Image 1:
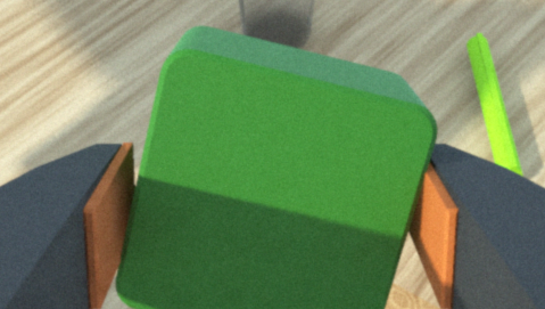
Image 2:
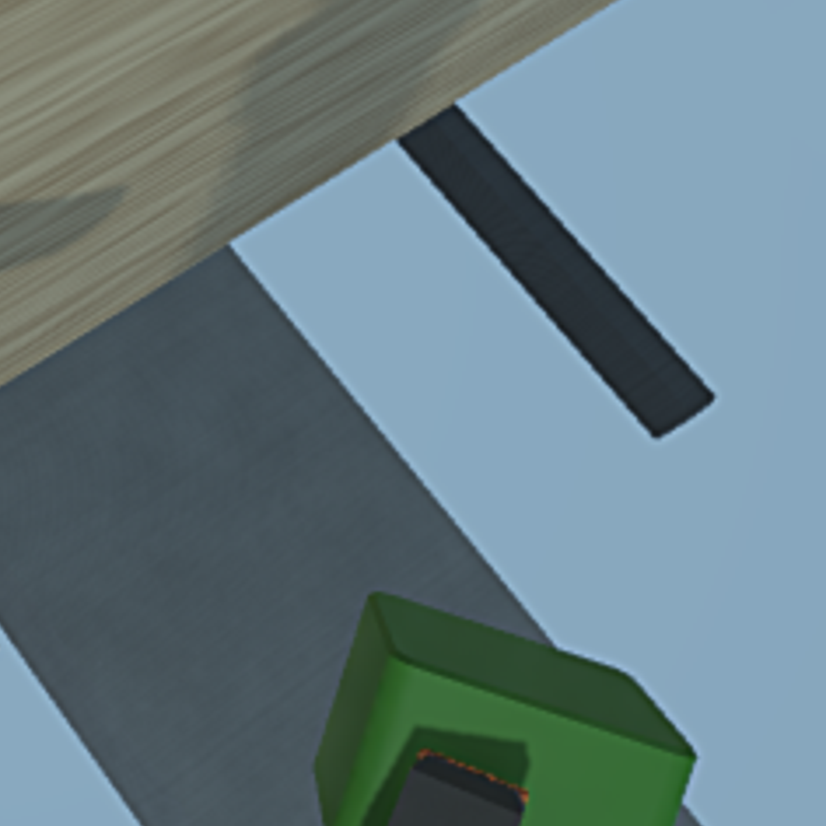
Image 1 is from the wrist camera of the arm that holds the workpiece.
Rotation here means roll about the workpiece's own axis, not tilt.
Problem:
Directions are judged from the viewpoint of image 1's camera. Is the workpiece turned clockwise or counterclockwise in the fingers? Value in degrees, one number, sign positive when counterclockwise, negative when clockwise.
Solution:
-14
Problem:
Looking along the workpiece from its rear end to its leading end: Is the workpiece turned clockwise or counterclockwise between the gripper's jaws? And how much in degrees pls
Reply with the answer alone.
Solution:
Clockwise, 14°
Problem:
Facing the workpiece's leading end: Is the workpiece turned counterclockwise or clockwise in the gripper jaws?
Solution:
Counterclockwise
